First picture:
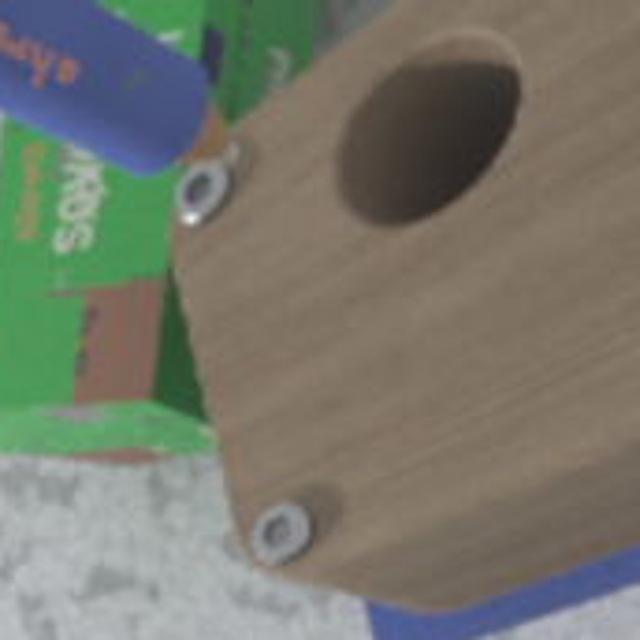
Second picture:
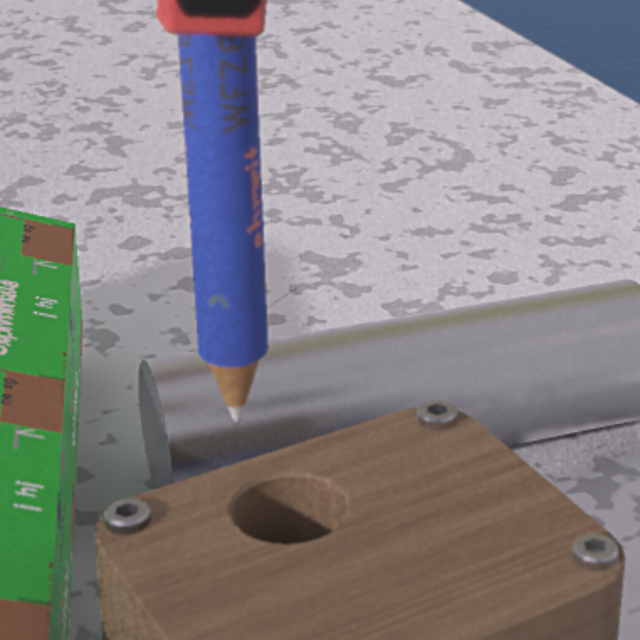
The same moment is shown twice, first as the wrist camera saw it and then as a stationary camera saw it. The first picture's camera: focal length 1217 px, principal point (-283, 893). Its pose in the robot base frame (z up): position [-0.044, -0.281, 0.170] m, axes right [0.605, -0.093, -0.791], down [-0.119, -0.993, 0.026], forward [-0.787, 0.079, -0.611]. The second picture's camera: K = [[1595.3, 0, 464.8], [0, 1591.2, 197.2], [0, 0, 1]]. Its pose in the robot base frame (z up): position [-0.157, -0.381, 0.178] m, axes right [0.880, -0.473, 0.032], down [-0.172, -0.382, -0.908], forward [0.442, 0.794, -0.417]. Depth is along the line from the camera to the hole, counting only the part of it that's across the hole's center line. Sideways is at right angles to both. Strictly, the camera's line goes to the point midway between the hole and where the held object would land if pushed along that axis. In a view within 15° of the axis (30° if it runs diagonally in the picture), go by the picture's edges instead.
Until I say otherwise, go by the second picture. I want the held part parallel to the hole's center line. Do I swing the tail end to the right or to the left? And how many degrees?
1 degree right

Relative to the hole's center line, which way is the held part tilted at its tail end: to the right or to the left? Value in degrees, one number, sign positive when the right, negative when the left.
-1

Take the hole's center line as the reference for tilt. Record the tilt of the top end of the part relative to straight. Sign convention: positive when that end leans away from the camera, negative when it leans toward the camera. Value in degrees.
-3°

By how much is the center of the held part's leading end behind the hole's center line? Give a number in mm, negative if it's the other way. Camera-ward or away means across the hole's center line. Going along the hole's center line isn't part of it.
-6.9

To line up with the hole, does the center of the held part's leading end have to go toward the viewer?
no

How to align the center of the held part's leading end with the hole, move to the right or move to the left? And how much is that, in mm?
6.9 mm right

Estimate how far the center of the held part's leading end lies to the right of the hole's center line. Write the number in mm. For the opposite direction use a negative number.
-6.9
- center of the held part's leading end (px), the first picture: (234, 155)
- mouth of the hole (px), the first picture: (423, 131)
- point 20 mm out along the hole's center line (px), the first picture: (321, 48)
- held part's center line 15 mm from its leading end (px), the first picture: (135, 104)
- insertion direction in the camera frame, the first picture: [0.79, -0.03, 0.61]
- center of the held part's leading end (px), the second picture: (237, 419)
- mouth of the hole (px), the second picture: (289, 506)
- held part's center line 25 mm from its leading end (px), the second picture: (228, 255)
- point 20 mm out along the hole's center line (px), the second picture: (287, 386)
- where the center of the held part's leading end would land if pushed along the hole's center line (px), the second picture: (240, 538)
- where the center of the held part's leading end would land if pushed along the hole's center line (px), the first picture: (335, 221)

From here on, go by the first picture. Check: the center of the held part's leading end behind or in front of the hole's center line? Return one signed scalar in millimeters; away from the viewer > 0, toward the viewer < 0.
1.4

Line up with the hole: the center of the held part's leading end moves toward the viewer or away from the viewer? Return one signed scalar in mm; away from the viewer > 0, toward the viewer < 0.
-1.4

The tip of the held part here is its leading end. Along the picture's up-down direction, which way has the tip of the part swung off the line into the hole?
Upward

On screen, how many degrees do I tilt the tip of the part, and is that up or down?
3°, down

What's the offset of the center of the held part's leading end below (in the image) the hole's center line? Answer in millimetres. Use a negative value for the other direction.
9.6

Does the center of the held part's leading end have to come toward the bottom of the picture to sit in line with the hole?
no
